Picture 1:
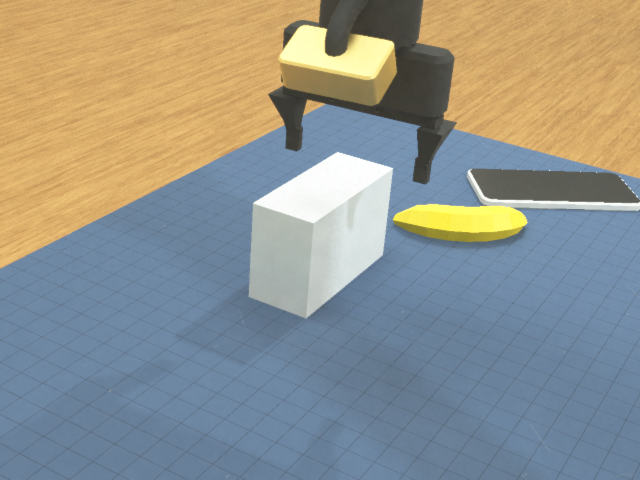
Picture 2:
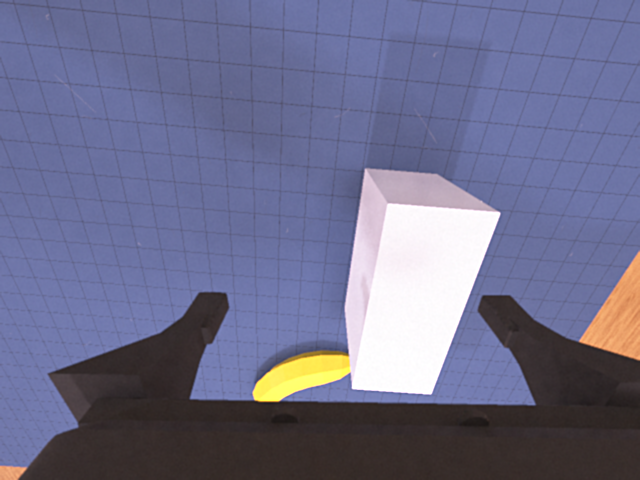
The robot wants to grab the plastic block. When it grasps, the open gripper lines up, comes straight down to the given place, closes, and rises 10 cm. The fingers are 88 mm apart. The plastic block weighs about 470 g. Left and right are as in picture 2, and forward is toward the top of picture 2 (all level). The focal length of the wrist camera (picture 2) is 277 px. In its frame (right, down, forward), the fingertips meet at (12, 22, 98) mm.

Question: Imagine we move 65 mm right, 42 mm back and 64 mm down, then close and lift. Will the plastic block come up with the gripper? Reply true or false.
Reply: false

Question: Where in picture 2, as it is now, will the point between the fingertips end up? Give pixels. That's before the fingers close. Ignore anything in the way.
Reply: (443, 292)

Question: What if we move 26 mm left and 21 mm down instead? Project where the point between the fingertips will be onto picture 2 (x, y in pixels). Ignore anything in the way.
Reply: (286, 269)

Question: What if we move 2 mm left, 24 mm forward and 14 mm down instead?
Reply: (348, 222)
